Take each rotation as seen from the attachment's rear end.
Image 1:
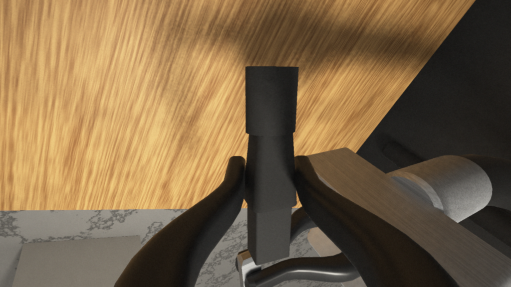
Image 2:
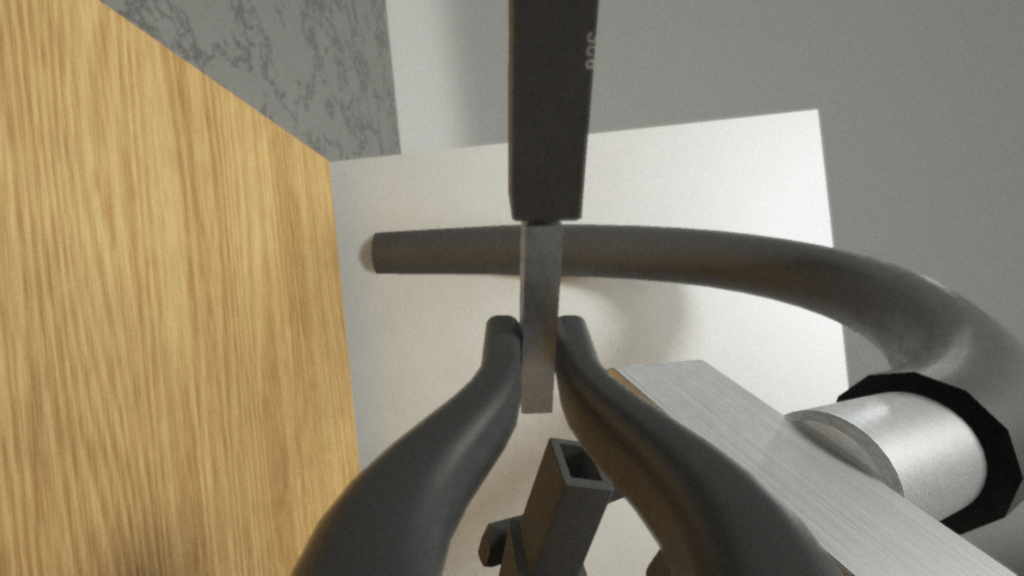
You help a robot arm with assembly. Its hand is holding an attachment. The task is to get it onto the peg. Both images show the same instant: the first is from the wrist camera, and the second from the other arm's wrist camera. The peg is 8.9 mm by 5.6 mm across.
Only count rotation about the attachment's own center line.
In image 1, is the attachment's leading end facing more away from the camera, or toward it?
Away

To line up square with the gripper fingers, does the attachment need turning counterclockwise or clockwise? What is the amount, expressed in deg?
21 degrees clockwise
